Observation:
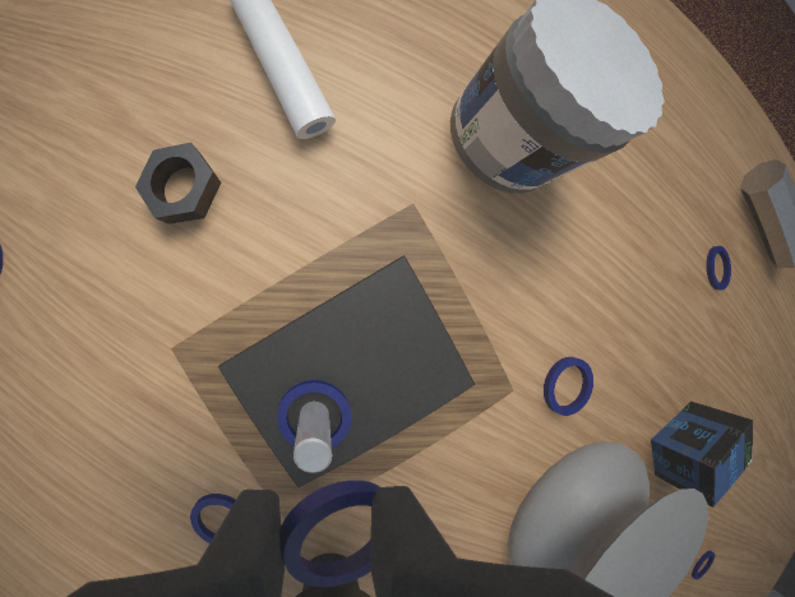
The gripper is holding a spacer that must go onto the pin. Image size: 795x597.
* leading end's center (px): [337, 530]
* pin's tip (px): [312, 457]
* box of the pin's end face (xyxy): [295, 441, 329, 471]
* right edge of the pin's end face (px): [329, 456]
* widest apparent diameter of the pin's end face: 34 px
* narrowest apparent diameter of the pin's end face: 30 px
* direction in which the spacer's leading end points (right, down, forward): [-0.37, -0.15, 0.92]
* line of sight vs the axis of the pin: 24°
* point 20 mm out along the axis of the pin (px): [311, 494]
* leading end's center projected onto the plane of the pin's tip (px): [333, 473]

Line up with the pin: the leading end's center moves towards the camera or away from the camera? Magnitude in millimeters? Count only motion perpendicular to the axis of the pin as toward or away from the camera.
towards, 4.9 mm

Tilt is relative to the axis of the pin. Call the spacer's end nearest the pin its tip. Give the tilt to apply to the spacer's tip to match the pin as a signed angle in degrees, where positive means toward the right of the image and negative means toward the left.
+20°

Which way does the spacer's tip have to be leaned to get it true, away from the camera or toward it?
Away

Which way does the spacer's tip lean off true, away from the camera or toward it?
Toward
